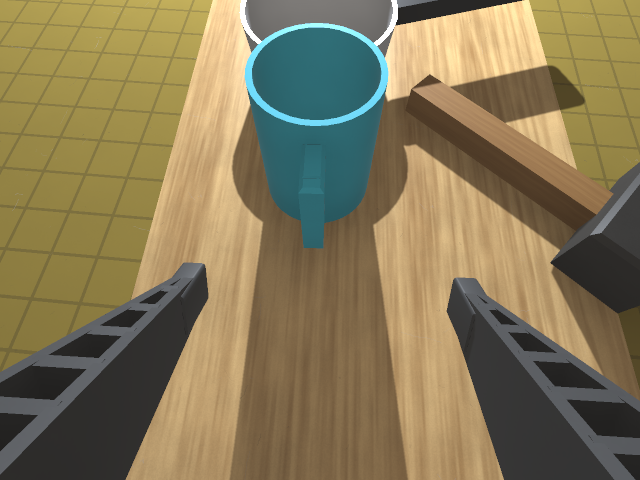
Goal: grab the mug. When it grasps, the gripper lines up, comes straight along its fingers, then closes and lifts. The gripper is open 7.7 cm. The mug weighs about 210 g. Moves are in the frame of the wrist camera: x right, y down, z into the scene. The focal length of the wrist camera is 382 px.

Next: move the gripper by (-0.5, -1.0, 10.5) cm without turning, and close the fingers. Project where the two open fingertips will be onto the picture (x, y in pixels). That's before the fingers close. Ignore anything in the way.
(250, 244) and (380, 251)

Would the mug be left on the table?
No.

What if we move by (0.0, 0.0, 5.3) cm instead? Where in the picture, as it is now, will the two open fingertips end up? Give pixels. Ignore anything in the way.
(241, 268) and (410, 278)

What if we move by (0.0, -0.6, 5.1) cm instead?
(240, 256) and (411, 266)
